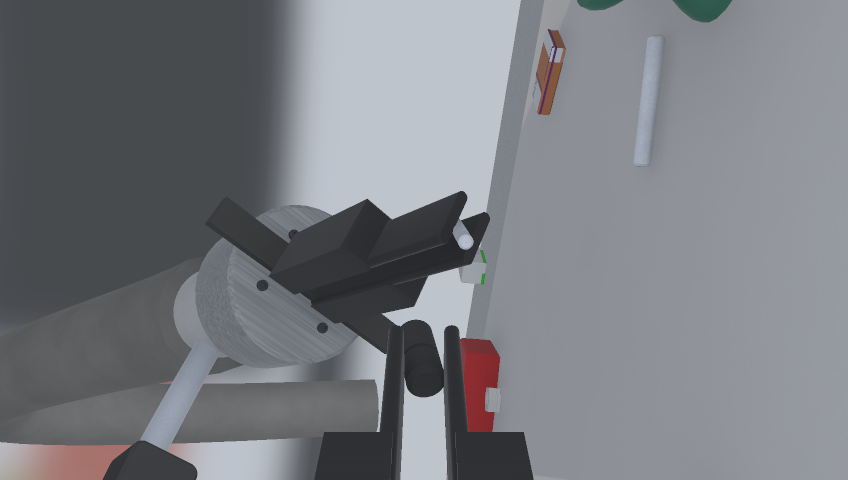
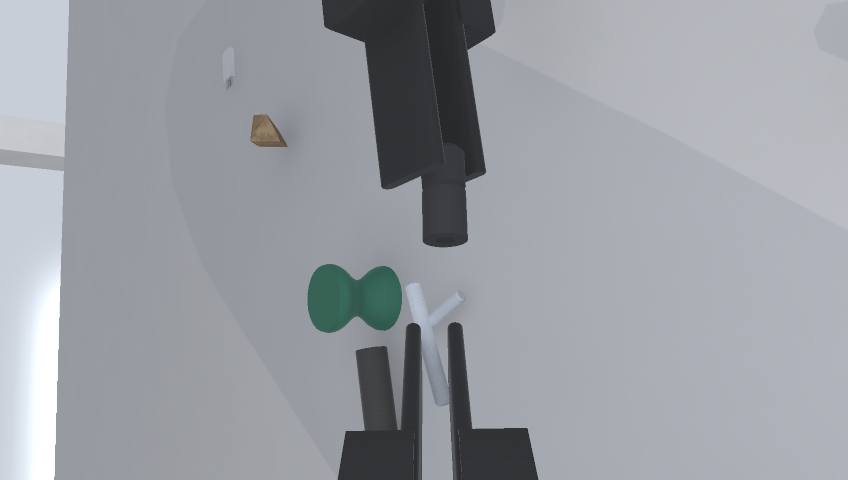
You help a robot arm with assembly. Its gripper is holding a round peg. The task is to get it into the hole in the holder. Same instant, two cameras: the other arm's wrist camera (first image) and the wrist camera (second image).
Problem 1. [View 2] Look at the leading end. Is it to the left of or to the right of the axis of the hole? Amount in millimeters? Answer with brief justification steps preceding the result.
Leading end at [412, 284], hole at [445, 240]
Gap along the axis ≈ 2.5 mm
Pushed straight in, it lands at [412, 275]
Its miss has a component of 33.6 px to the left
Scale that way ≈ 3.81 px/mm
Offset = 33.6 / 3.81 = 8.8 mm
Final answer: 8.8 mm left
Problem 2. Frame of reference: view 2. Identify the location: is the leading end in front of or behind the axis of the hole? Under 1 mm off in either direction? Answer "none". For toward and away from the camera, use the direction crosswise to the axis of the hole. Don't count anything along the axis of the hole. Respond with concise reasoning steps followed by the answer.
View 2: leading end at [412, 284], hole at [445, 240]
View 1: leading end at [466, 242], hole at [414, 335]
Let g be the gap along the axis, d the offset away from view 2's camera, and s the offset to the right in view 2
s ≈ -8.8 mm
In view 2 it looks 12.2 mm out along the axis: 0.95 g + 0.32 d + 0.01 s = 12.2
In view 1 it looks 20.8 mm across the axis (right is positive): 0.83 d + 0.56 s = 20.8
Solving: g = 2.5 mm, d = 31.0 mm
Final answer: behind
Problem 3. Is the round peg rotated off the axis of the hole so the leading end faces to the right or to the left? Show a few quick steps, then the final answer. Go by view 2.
Leading end at [412, 284]
30 mm back along its center line: [439, 386]
If it were straight, that would be at [413, 392]
The difference has a component of 26.4 px to the right
At about 3.74 px/mm, that's 26.4 / 3.74 = 7.1 mm
Its rear end leans asin(7.1 / 30) = 14° that way, so its leading end points to the left
Final answer: left
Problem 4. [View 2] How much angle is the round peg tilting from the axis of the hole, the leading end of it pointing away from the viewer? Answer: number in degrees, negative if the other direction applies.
+6
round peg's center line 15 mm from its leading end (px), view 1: [460, 233]
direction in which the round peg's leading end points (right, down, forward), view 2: [-0.25, -0.88, 0.41]
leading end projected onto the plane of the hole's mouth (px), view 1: [467, 246]
